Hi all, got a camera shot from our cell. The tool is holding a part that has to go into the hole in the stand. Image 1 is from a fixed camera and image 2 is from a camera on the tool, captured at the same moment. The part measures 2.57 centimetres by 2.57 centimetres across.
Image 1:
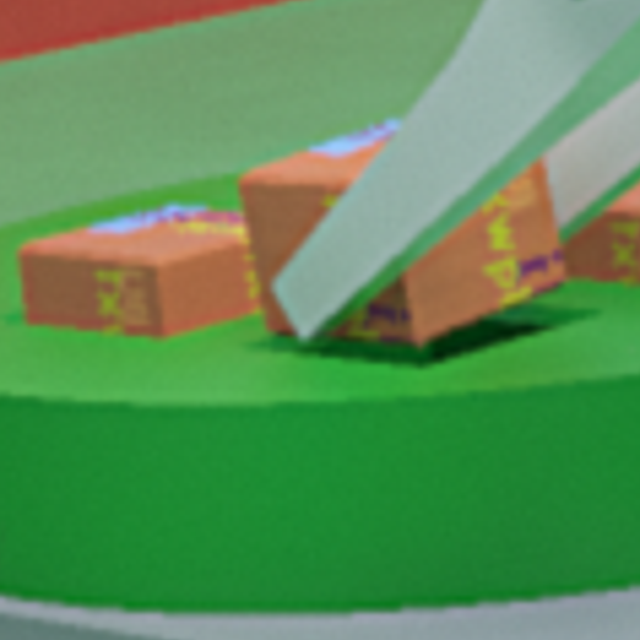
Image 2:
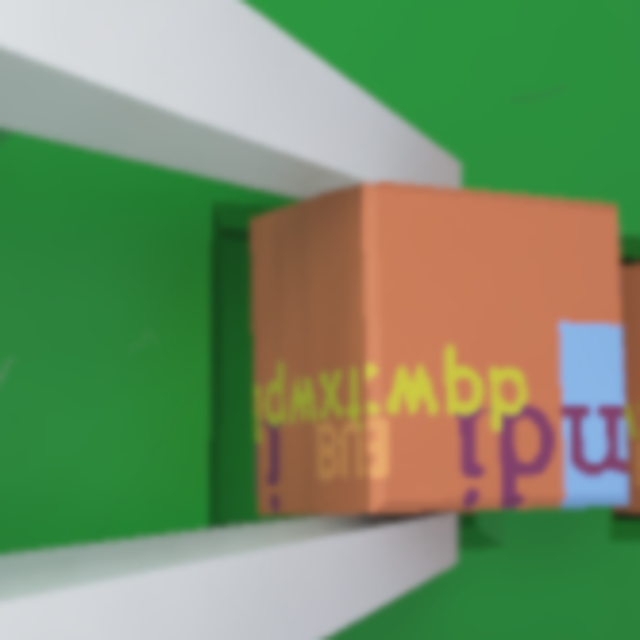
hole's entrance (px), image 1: (424, 329)
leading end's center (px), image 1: (417, 312)
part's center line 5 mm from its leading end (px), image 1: (410, 272)
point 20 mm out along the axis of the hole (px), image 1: (407, 167)
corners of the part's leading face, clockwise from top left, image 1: (276, 335), (418, 280), (557, 288), (417, 345)
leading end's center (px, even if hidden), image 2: (375, 370)
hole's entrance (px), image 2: (366, 384)
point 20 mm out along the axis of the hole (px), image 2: (487, 383)
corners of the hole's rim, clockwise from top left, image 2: (232, 225), (490, 244), (487, 527), (228, 538)
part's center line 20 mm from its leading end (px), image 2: (505, 348)
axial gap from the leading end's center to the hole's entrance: 2.5 mm
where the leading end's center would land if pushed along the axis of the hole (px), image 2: (361, 370)
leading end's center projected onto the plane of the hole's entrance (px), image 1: (419, 331)
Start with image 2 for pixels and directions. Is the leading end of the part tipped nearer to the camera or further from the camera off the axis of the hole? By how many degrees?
nearer, 2°
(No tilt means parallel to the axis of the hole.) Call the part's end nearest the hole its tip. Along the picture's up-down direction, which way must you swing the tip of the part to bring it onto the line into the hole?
Upward
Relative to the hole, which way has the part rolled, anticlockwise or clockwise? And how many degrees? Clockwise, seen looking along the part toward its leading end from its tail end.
0°
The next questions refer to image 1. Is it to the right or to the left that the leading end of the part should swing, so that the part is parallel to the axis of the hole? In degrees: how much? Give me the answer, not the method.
left, 4°
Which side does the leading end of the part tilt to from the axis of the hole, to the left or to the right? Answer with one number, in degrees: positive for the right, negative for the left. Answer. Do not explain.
4
